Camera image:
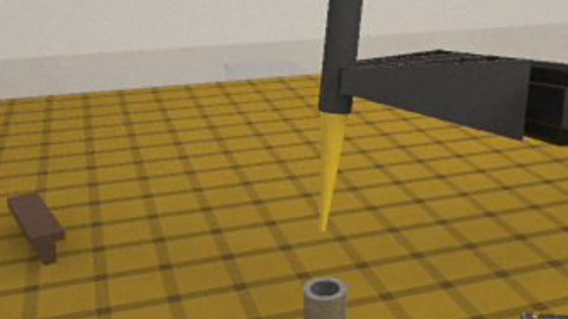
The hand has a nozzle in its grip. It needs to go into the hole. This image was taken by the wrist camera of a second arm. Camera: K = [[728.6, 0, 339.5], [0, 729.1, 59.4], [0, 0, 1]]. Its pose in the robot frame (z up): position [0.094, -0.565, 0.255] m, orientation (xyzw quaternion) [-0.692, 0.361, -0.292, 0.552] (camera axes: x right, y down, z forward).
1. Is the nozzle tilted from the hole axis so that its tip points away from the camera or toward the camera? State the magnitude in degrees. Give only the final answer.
11° toward
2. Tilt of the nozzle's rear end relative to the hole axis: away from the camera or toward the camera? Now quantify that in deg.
11° away
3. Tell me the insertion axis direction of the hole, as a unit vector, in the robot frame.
[0.00, 0.00, -1.00]
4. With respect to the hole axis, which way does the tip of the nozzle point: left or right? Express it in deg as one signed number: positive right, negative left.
-6
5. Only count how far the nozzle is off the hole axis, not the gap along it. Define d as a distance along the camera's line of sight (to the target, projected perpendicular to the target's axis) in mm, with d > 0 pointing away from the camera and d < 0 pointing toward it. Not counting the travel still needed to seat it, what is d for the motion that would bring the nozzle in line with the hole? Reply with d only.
-4
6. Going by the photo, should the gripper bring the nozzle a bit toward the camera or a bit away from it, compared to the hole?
A bit toward the camera, 4 mm.
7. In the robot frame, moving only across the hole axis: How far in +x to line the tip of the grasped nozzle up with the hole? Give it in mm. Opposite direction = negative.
-2
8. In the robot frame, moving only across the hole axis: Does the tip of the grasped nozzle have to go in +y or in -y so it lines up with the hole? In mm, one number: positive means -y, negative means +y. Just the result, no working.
3
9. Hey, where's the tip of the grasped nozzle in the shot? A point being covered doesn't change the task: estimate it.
(322, 230)
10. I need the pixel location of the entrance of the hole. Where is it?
(324, 288)
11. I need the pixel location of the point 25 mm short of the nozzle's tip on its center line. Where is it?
(328, 170)
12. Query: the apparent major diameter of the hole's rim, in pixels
30
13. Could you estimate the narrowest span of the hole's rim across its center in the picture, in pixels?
16
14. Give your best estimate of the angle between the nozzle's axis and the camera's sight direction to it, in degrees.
75
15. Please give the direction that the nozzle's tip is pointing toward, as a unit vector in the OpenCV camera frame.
[-0.10, 0.99, 0.03]
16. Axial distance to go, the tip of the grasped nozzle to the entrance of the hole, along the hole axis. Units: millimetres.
24 mm
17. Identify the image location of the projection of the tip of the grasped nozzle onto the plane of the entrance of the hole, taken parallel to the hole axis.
(322, 283)
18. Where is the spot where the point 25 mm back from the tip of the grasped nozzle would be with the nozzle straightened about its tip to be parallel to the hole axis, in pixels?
(322, 173)
